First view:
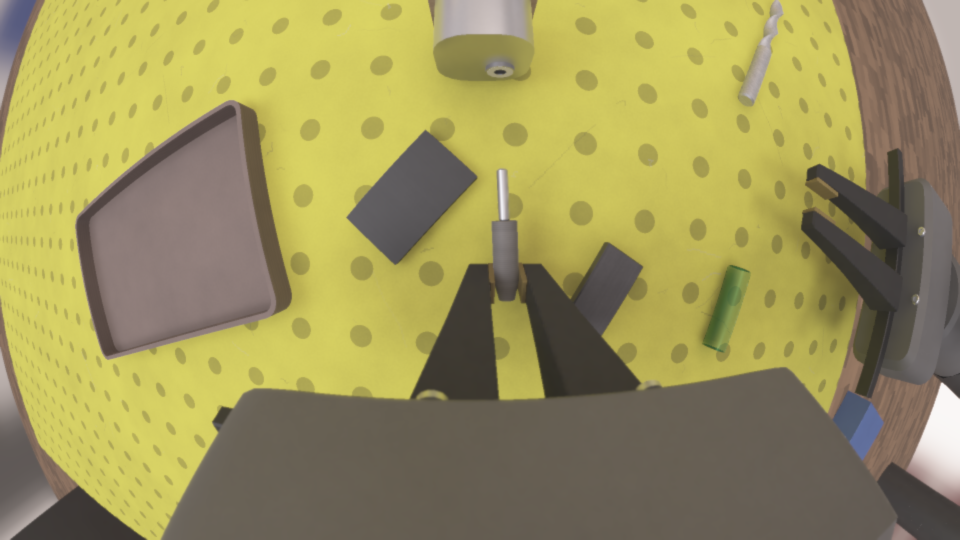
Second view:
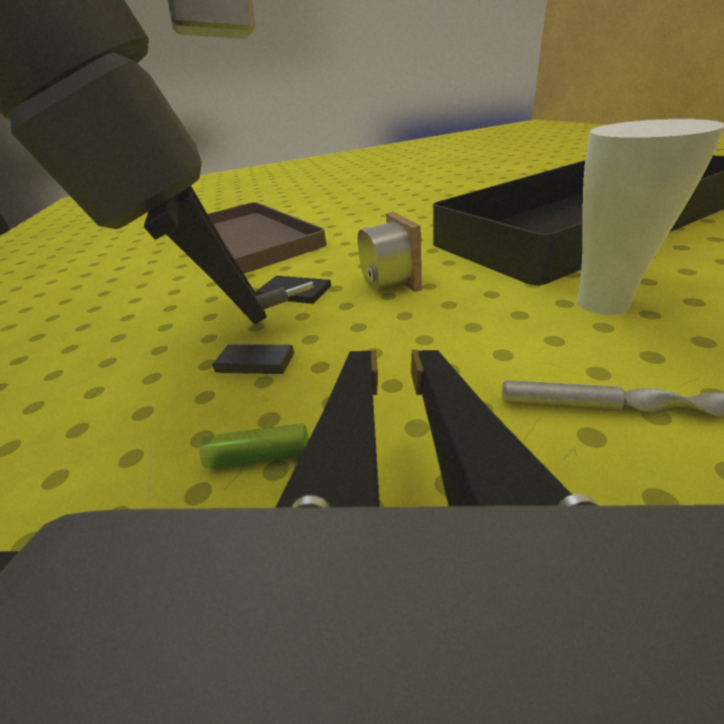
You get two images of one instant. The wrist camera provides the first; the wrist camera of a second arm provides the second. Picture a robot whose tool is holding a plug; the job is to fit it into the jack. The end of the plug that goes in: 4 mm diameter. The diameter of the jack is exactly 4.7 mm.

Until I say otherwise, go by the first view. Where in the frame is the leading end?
(502, 168)

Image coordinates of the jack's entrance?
(500, 72)

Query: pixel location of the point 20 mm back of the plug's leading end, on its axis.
(504, 226)

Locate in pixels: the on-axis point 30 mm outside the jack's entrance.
(501, 148)

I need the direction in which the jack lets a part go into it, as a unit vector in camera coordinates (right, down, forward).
[-0.01, -0.99, -0.13]

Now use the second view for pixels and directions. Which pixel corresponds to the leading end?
(313, 284)

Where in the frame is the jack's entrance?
(369, 273)

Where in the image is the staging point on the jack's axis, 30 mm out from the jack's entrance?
(326, 285)

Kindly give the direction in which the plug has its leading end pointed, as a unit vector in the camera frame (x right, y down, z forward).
[0.90, -0.37, 0.22]

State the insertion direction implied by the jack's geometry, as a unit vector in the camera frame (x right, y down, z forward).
[0.93, -0.30, 0.23]

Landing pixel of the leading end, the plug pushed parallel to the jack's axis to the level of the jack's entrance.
(369, 269)

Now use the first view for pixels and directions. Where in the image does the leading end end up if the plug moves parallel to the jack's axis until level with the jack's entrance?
(499, 69)

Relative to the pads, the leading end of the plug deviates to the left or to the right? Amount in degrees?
Left, 2°

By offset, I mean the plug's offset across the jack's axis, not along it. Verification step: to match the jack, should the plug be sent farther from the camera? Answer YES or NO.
YES

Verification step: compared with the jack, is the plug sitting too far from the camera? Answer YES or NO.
NO

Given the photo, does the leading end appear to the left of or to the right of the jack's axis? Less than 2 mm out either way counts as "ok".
ok

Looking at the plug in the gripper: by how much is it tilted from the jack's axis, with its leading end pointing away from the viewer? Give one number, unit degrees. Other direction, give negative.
-4

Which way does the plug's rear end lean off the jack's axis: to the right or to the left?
Right

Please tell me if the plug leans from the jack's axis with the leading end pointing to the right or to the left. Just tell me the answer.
Left
